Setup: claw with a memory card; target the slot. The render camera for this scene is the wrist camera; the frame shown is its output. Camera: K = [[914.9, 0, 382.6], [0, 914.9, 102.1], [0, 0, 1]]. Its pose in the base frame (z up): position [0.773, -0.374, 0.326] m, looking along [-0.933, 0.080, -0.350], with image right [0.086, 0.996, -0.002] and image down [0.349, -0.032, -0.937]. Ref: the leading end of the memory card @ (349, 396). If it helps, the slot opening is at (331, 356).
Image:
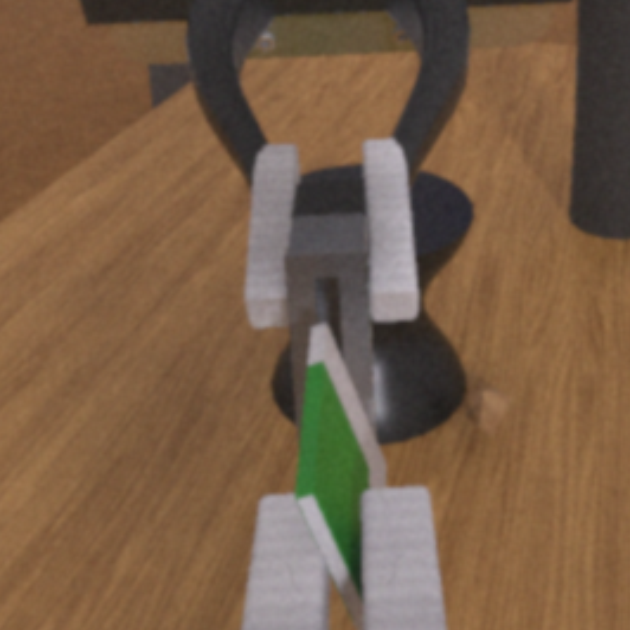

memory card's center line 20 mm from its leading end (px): (347, 501)
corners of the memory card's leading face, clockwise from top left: (311, 326), (326, 321), (385, 462), (371, 466)
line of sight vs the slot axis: 31 degrees
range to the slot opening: 14.2 cm
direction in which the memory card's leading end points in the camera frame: [-0.02, -0.31, 0.95]
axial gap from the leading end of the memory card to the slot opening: 10.9 mm
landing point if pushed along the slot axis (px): (349, 354)

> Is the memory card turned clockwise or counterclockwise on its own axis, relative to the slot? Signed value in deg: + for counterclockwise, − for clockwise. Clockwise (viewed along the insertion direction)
+17

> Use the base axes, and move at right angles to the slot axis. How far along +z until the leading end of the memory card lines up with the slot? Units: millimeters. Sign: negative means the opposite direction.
-0.2

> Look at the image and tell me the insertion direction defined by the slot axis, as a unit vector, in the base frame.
[-0.99, 0.05, -0.09]

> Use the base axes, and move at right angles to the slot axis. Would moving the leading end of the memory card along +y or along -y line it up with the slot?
-y

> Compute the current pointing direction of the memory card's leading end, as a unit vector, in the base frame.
[-1.00, 0.07, -0.05]

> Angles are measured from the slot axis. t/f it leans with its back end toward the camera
false

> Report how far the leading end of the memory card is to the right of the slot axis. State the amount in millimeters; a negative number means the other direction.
+2.7

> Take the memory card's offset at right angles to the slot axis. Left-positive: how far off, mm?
-2.7 mm

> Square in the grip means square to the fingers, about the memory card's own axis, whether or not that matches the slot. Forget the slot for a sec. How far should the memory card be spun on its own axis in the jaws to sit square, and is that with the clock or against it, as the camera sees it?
17 degrees with the clock

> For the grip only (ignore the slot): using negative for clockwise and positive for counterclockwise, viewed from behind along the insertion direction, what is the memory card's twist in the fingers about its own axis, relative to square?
17°
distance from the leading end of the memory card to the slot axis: 2.7 mm
